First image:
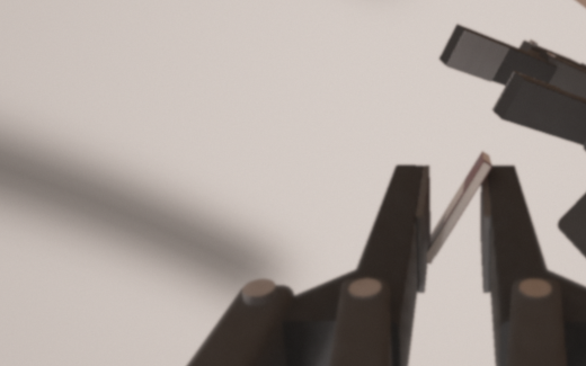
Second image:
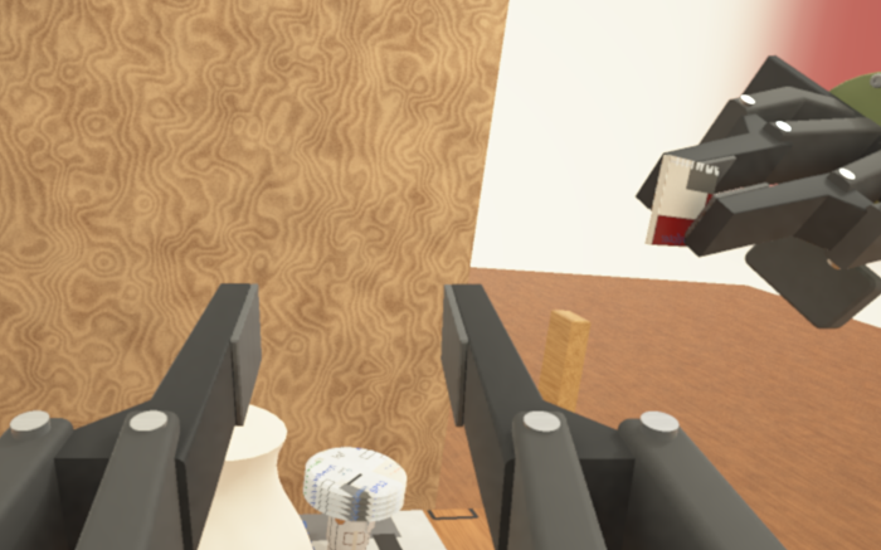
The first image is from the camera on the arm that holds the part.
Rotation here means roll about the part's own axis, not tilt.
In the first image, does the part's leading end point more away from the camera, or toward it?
Away
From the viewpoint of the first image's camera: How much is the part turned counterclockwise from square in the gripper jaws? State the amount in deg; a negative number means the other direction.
-32
